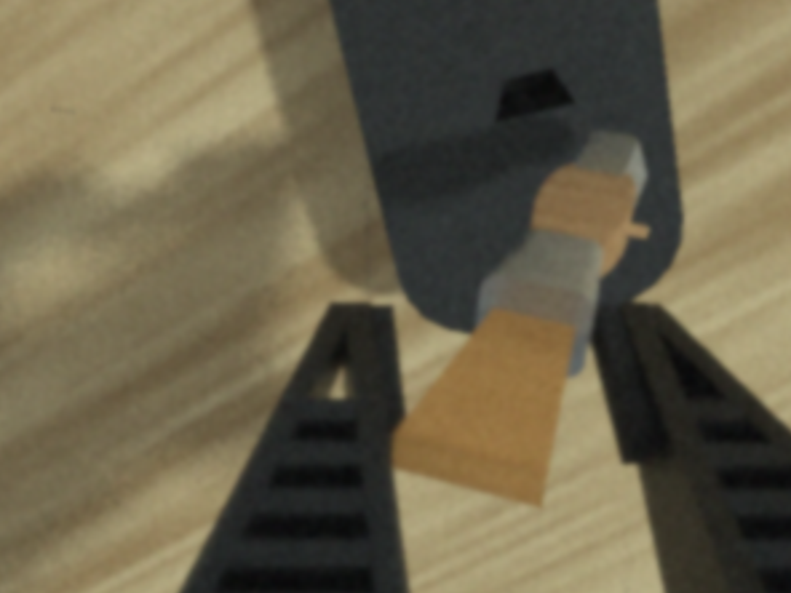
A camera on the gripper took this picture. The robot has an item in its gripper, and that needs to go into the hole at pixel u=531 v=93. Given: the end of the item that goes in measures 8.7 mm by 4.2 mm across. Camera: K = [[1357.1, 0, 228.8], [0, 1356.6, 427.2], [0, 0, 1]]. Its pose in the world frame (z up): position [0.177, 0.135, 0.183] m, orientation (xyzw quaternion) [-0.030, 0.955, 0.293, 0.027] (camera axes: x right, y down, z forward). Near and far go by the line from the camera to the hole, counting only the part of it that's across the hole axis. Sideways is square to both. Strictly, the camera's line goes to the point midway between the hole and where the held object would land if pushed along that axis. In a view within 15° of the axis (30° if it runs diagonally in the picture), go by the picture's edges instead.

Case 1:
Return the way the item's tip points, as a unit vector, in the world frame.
[-0.34, -0.12, -0.93]

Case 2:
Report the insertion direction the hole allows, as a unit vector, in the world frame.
[0.00, 0.00, -1.00]

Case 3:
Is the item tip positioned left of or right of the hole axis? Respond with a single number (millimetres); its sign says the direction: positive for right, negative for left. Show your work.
Tip at (616, 143), hole at (531, 93)
Gap along the axis ≈ 10.2 mm
Pushed straight in, it lands at (602, 112)
Its miss has a component of 59.9 px right
Scale that way ≈ 8.55 px/mm
Offset = 59.9 / 8.55 = 7.0 mm
So: 7.0

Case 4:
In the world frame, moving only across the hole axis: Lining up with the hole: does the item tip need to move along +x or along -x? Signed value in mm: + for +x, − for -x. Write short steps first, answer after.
Move right ≈ -7.0 mm, along [-0.87, -0.49, 0.00]
Move farther from the camera ≈ -5.9 mm, along [-0.49, 0.87, 0.00]
x: -7.0 × -0.87 + -5.9 × -0.49 = 9.0 mm
So: 9.0

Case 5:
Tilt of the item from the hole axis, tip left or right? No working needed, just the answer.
right

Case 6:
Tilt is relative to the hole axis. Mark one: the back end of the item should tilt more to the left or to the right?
right

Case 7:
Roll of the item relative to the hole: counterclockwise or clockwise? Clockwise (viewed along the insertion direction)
clockwise

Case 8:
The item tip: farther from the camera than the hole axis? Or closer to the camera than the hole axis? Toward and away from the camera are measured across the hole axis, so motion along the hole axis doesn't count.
farther

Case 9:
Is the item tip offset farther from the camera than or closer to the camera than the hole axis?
farther

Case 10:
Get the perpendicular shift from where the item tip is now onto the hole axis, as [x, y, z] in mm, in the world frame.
[9.0, -1.7, 0.0]

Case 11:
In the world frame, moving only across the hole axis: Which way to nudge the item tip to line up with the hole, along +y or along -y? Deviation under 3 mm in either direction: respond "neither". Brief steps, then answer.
Move right ≈ -7.0 mm, along [-0.87, -0.49, 0.00]
Move farther from the camera ≈ -5.9 mm, along [-0.49, 0.87, 0.00]
y: -7.0 × -0.49 + -5.9 × 0.87 = -1.7 mm
So: neither

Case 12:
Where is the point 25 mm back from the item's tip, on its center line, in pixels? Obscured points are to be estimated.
(566, 252)

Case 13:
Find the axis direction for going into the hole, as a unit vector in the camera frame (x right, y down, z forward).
[0.07, -0.56, 0.83]

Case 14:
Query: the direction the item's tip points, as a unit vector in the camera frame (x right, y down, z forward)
[0.40, -0.60, 0.69]

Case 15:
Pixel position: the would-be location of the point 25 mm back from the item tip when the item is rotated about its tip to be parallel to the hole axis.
(657, 238)
